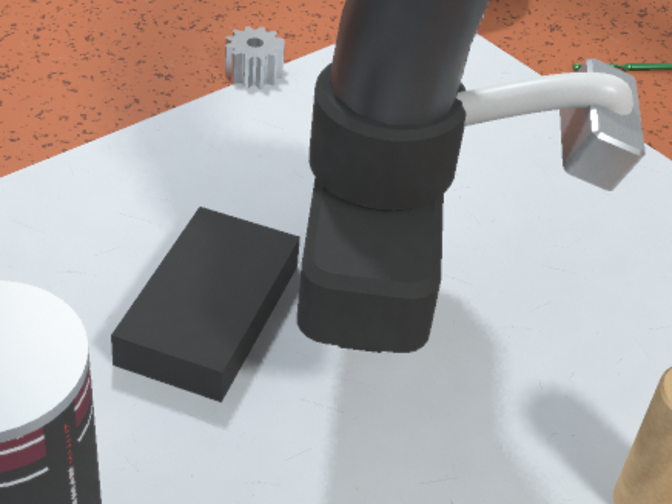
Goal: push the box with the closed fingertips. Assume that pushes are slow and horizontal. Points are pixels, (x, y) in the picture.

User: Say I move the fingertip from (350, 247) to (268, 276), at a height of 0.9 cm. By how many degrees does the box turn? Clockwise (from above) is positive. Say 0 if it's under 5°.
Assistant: -14
